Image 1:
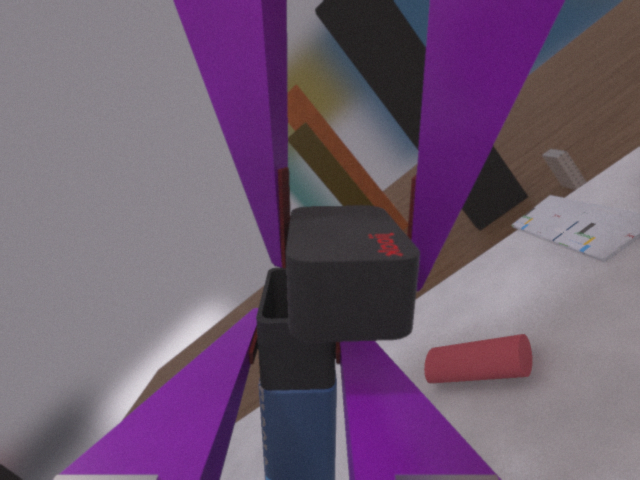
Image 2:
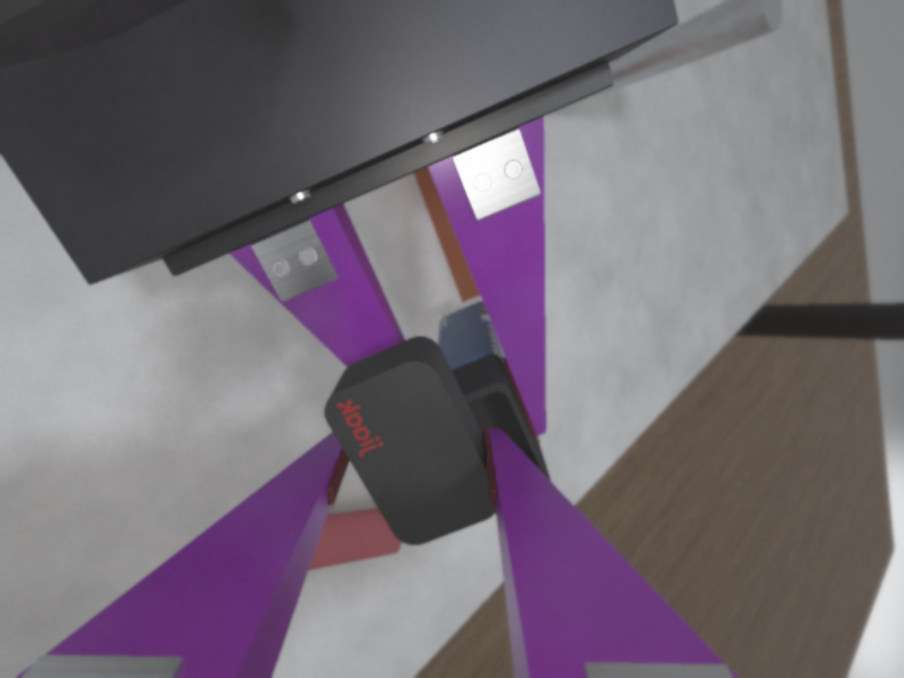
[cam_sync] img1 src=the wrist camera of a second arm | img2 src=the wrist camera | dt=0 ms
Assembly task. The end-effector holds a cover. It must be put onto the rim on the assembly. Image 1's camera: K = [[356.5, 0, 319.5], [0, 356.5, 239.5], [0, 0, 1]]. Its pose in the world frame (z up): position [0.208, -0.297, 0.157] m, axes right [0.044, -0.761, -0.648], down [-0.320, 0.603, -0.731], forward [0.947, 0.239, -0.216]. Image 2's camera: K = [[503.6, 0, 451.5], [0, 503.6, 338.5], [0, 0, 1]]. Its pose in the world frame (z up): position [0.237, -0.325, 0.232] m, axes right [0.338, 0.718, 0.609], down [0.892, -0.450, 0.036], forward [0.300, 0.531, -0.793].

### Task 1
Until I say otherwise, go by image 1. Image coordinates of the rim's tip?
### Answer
(297, 290)

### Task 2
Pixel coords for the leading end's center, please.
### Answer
(343, 292)

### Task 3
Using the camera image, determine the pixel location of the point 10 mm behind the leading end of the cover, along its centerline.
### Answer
(343, 257)

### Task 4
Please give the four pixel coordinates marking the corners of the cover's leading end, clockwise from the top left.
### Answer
(293, 261), (378, 259), (419, 340), (287, 344)

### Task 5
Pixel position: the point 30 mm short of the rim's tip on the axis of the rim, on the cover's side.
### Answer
(295, 202)

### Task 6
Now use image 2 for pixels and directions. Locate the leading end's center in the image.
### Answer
(419, 422)

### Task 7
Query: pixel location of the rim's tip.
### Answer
(494, 451)

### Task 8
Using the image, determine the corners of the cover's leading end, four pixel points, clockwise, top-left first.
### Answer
(333, 371), (431, 328), (500, 469), (409, 505)

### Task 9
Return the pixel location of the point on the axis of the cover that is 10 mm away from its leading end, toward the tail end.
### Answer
(417, 441)

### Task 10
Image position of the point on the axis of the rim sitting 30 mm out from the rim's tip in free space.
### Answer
(503, 518)

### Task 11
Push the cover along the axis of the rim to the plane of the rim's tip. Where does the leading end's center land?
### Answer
(422, 404)

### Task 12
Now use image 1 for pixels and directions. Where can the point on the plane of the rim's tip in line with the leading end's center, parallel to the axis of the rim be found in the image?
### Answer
(342, 326)

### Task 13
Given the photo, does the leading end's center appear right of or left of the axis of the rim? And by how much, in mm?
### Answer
13.4 mm right

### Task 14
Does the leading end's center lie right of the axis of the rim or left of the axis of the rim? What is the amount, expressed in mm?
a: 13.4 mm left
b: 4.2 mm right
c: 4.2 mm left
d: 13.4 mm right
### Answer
d

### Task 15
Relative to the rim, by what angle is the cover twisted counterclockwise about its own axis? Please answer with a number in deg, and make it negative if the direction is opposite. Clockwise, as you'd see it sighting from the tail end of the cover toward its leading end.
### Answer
0

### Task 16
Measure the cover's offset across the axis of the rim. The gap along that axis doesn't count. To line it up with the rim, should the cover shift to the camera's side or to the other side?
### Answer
the other side

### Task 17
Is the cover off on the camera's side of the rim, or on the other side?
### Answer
the camera's side

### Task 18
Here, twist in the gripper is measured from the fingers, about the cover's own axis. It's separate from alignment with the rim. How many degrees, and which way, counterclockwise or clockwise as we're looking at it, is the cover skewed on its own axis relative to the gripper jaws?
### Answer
26 degrees counterclockwise

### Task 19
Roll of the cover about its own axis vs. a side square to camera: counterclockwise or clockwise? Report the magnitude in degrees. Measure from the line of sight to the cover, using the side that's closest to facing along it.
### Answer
6° counterclockwise
